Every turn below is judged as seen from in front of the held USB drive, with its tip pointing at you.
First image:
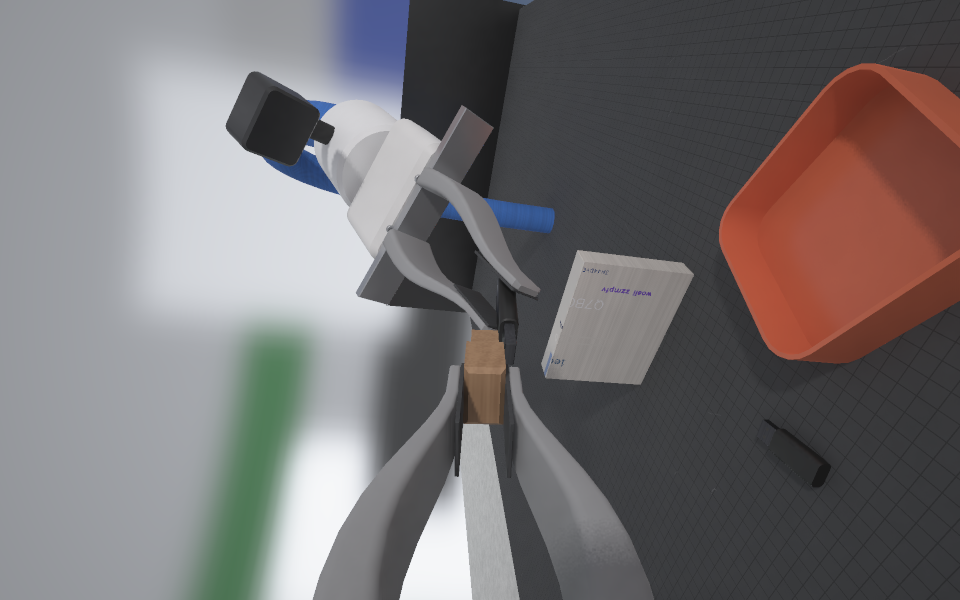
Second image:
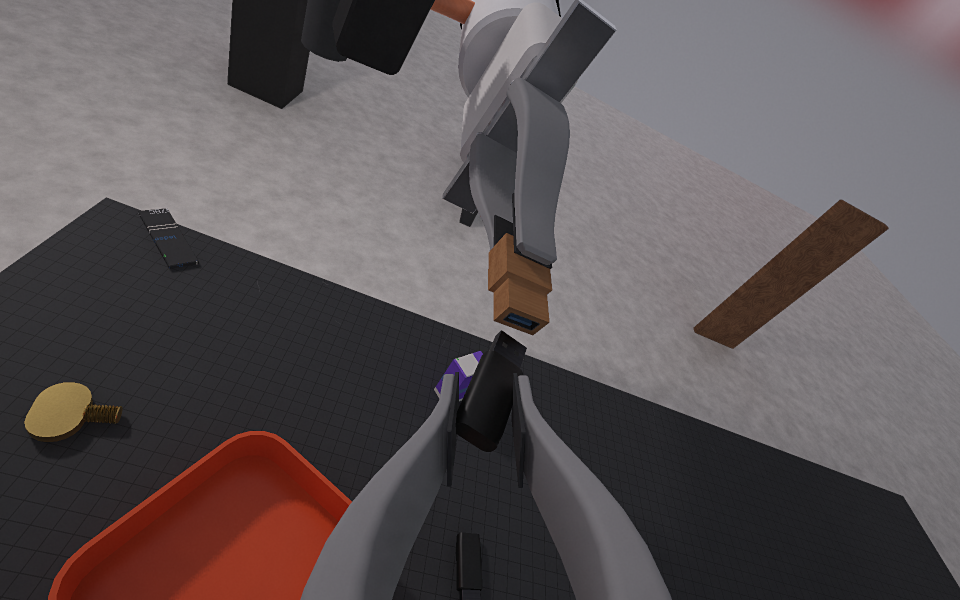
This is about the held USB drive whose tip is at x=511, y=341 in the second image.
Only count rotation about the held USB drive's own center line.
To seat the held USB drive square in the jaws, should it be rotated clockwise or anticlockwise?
clockwise
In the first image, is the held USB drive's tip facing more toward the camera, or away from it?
toward
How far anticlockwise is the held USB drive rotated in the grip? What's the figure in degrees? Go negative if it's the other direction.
31
